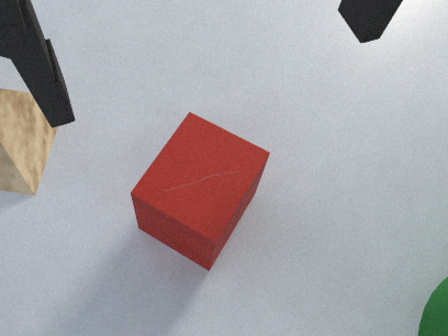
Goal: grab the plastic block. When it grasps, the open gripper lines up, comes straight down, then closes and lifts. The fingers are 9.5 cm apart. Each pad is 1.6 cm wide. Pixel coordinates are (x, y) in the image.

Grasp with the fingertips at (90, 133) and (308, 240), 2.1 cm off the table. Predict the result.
It's held firmly, and lifts cleanly.
